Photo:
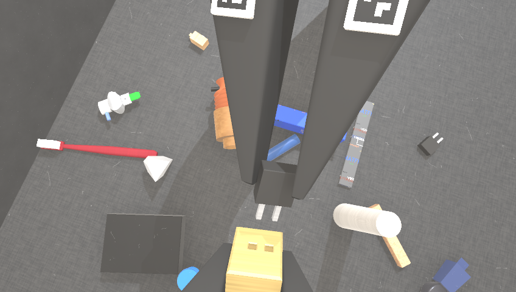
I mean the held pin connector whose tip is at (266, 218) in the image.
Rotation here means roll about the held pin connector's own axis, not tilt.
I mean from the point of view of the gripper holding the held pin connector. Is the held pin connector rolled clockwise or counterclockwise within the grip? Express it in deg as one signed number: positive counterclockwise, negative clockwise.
30

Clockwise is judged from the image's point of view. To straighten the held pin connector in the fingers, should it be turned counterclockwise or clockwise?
Clockwise

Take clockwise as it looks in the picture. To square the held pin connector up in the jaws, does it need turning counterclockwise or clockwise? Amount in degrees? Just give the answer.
30° clockwise

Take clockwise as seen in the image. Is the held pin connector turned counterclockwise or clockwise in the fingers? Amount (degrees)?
30° counterclockwise

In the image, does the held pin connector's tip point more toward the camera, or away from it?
Away
